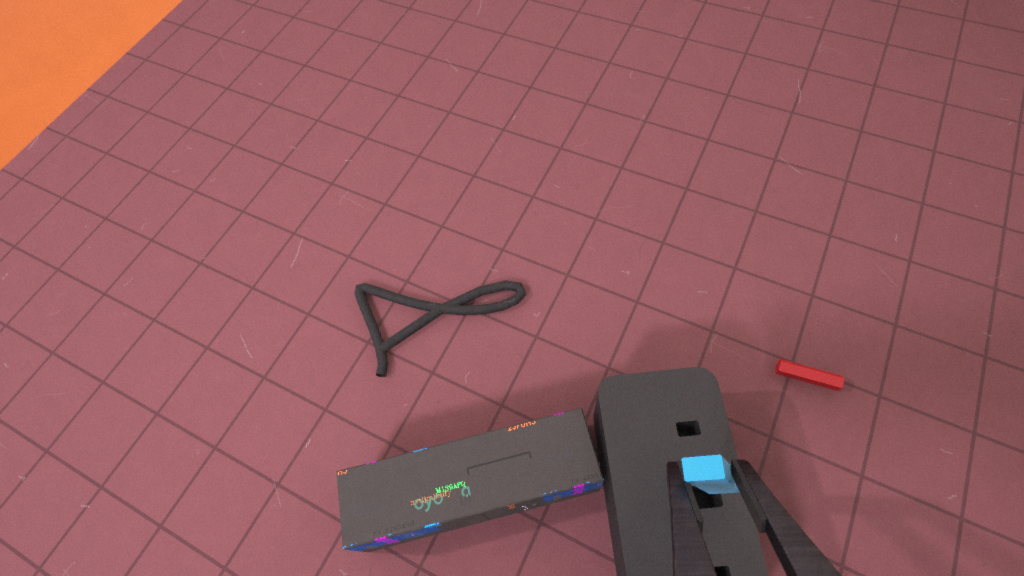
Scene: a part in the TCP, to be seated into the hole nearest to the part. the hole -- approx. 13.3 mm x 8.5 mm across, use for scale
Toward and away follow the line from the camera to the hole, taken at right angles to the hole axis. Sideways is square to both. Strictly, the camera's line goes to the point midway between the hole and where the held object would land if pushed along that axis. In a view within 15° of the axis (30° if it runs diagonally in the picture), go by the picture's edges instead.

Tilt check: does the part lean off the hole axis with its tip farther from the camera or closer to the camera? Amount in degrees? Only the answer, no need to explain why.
20 degrees farther
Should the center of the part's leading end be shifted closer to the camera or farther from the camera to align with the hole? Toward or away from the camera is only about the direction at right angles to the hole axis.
Closer
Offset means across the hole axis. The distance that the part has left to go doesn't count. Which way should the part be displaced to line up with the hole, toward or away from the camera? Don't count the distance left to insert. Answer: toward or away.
toward
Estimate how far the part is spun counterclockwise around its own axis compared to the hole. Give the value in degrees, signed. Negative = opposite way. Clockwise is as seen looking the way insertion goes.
-4
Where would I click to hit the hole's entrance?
(703, 496)
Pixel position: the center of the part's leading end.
(723, 483)
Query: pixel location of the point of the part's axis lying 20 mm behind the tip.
(715, 477)
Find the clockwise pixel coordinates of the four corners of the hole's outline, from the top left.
(684, 486), (718, 483), (723, 506), (688, 510)
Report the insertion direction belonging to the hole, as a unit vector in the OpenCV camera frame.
[0.08, 0.45, 0.89]
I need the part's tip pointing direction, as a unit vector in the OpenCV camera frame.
[0.44, 0.38, 0.81]
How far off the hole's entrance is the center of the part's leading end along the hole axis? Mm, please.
Unclear from nearly end-on: probably 11 to 36 mm. A look from the side would settle it.
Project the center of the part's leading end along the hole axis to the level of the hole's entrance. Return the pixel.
(712, 489)
